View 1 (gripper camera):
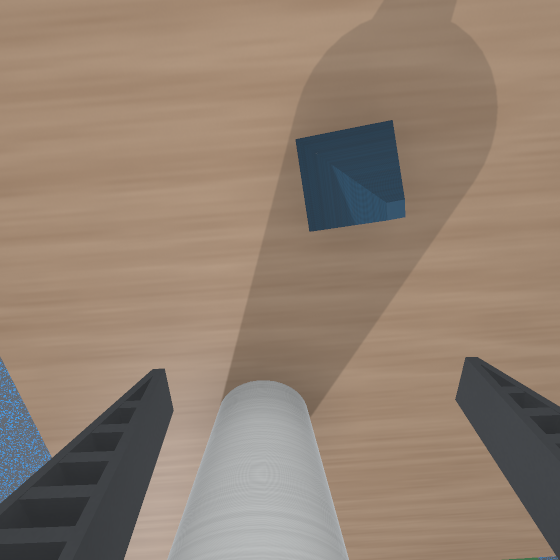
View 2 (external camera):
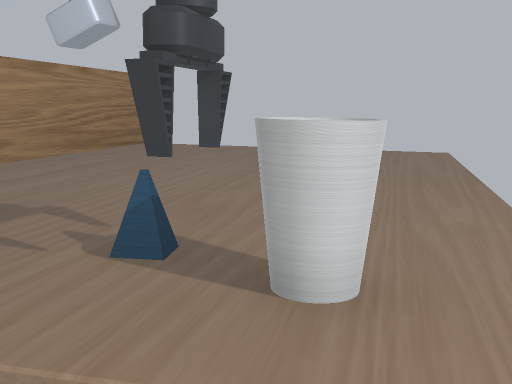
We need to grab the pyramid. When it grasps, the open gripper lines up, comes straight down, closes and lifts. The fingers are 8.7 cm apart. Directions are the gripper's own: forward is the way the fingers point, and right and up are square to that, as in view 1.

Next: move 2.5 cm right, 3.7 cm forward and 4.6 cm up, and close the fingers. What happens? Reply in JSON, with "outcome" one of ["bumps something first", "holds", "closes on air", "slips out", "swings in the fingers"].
{"outcome": "holds"}
